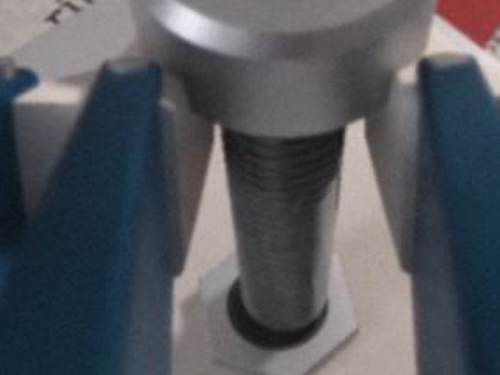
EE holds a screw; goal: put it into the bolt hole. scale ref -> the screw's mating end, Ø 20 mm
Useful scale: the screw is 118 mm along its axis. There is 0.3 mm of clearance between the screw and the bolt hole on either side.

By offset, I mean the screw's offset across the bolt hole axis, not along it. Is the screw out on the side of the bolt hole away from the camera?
Yes

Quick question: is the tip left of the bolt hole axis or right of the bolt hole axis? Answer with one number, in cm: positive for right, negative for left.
0.18

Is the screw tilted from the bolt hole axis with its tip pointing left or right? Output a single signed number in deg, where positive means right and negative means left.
-1

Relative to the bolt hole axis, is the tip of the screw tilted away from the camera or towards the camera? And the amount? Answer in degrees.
Away, 1 degree
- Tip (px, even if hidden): (284, 292)
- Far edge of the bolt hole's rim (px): (275, 263)
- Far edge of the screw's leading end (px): (282, 257)
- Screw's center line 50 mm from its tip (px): (284, 194)
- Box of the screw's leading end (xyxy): [245, 257, 323, 328]
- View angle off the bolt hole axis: 21 degrees
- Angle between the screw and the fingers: 52 degrees
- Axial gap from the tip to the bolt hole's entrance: 0.04 cm
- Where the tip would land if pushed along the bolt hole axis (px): (284, 292)
